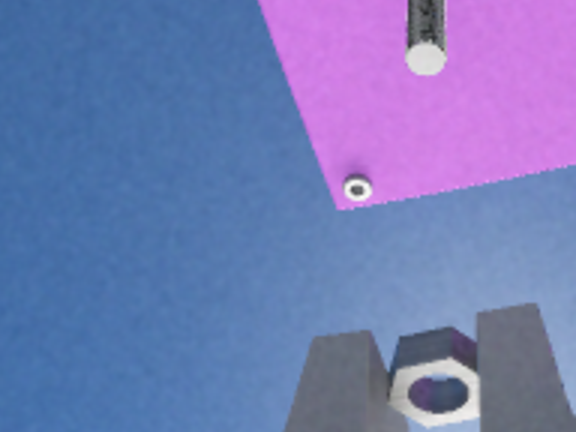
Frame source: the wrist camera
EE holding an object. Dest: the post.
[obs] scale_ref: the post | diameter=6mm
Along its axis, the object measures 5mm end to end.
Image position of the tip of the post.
(425, 59)
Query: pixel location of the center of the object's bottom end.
(439, 359)
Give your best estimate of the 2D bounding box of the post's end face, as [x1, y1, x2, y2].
[405, 42, 446, 76]
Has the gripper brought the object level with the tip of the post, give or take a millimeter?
no
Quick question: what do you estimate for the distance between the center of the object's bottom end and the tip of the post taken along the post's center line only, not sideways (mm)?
51.5 mm
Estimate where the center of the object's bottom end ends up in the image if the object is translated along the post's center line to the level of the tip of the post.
(437, 94)
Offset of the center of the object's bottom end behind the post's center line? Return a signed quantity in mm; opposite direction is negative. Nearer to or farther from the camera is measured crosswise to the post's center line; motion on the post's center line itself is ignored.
6.0
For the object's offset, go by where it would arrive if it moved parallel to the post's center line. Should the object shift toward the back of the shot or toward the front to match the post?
Toward the front
